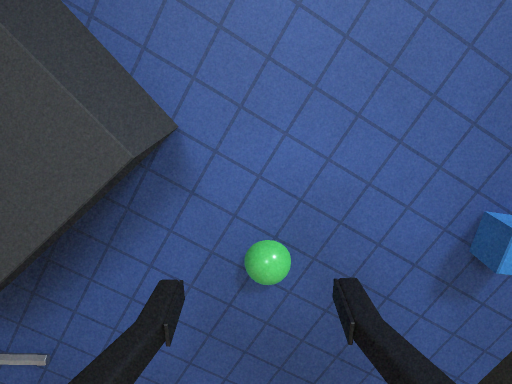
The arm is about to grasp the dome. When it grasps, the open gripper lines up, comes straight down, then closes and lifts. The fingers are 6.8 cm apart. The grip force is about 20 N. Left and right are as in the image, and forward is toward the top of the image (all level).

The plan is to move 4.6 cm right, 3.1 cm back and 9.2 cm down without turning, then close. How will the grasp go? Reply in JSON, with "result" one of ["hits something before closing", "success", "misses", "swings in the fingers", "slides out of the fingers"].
{"result": "hits something before closing"}

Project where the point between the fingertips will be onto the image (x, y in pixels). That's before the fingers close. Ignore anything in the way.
(319, 250)
